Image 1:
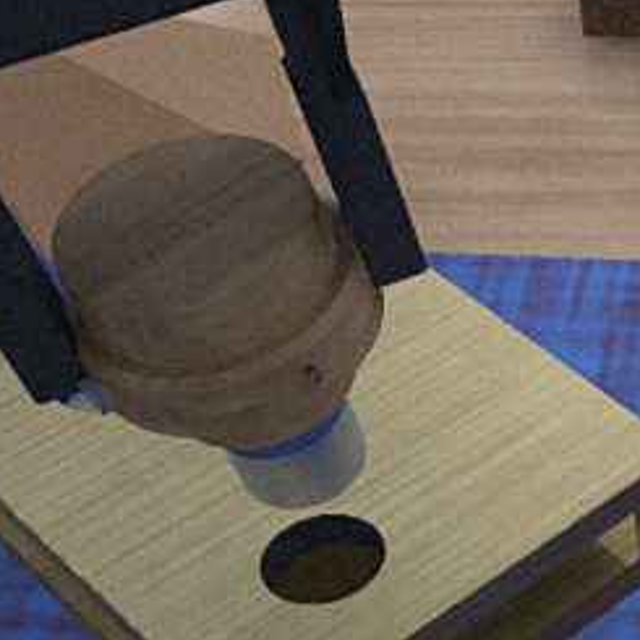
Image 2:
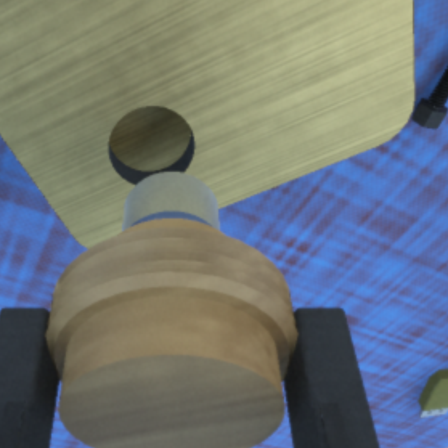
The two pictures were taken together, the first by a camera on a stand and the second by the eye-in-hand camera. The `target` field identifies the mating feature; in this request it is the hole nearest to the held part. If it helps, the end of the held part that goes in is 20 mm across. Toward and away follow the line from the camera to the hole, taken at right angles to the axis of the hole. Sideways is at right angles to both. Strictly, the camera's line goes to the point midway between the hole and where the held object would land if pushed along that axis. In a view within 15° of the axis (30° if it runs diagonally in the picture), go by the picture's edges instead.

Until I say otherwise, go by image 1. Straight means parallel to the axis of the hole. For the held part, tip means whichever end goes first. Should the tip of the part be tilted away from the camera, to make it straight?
No
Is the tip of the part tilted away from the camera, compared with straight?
Yes
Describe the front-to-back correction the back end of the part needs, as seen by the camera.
Leaning away from the camera
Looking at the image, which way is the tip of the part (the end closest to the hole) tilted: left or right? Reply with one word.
right
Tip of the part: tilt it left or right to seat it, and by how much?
Left by 6°
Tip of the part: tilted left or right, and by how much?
Right by 6°
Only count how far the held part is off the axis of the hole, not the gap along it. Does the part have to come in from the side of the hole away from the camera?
No
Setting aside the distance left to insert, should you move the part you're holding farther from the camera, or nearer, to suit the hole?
Farther
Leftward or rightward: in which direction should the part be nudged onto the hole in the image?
Leftward
